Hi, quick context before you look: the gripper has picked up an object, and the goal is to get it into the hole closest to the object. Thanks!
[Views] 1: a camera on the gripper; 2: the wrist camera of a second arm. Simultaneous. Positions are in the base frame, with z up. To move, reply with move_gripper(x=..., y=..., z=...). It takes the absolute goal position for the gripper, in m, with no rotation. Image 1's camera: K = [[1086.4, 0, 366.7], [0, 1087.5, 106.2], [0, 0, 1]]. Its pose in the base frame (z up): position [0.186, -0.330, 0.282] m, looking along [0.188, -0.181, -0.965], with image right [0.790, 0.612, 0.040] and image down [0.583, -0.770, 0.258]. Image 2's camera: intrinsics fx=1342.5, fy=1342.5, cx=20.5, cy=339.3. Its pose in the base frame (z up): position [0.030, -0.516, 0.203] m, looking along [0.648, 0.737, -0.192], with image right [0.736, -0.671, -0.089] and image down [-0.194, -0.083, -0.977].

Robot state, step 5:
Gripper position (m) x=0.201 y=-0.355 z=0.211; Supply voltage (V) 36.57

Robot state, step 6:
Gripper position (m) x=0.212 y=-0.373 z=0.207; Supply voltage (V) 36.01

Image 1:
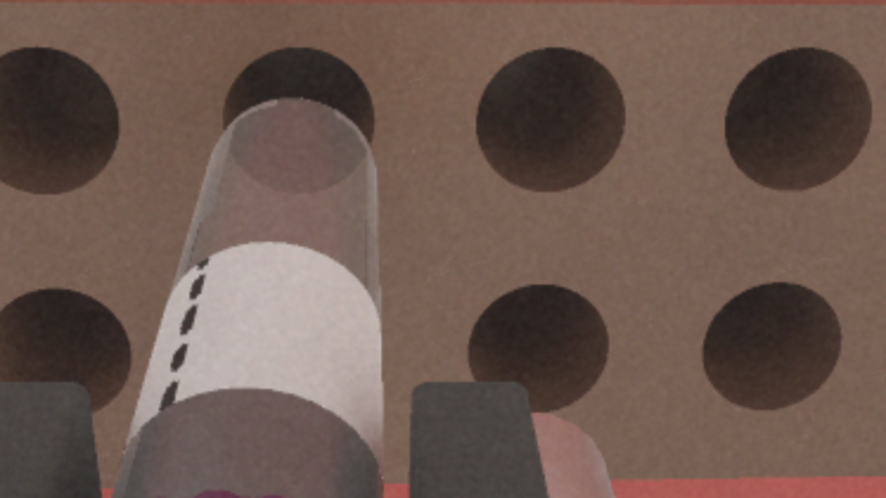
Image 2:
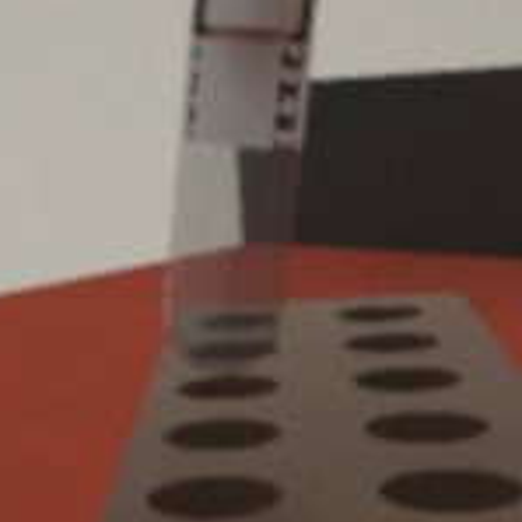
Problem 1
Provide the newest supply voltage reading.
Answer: 36.01 V
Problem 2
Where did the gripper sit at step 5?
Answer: x=0.201 y=-0.355 z=0.211
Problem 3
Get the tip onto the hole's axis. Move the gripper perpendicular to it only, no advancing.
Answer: move_gripper(x=0.212, y=-0.373, z=0.207)
